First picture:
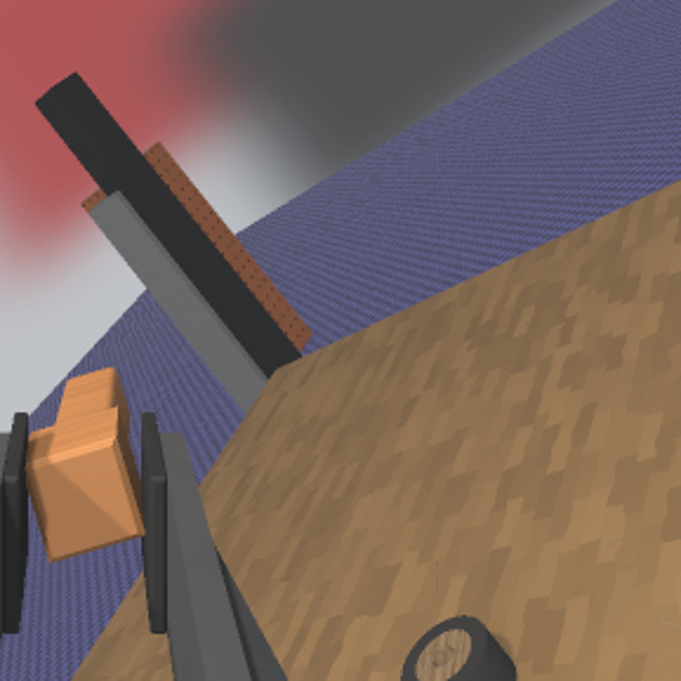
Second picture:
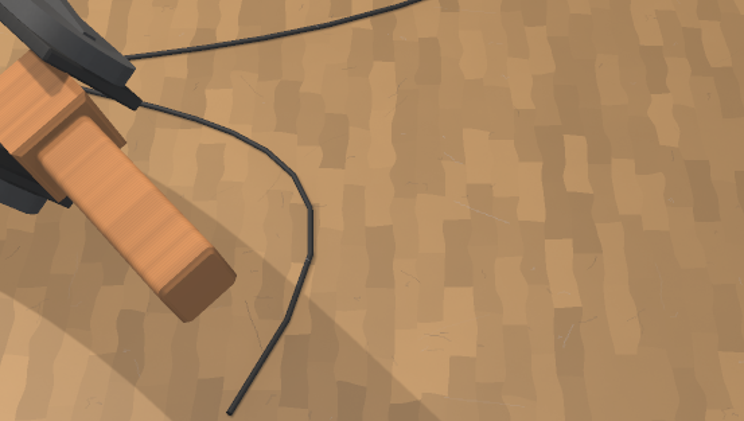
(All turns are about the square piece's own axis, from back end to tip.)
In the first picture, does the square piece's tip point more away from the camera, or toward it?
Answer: Away
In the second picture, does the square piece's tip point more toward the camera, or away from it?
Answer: Toward
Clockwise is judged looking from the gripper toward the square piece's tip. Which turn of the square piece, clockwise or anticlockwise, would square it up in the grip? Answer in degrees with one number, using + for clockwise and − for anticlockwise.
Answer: +17
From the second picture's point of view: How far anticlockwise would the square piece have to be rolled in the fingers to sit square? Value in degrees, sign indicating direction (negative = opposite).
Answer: +17
